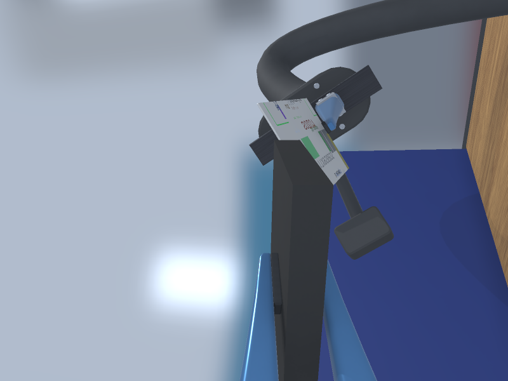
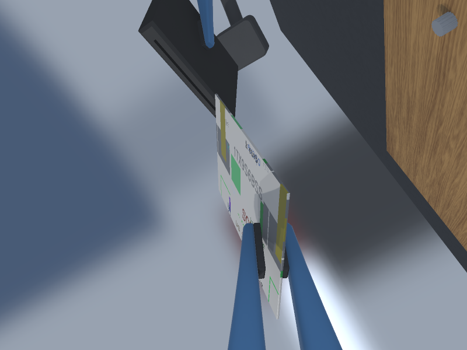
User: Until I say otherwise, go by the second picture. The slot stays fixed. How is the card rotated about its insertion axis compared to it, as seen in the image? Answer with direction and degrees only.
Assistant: clockwise 36 degrees
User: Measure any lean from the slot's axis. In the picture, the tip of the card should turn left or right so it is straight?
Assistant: right
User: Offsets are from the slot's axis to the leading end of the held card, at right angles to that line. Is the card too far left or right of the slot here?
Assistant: right
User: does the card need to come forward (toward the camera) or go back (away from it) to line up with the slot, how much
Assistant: forward, 12.6 mm
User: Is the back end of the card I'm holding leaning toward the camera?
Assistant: Yes.
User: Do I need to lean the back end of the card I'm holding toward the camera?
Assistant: No.
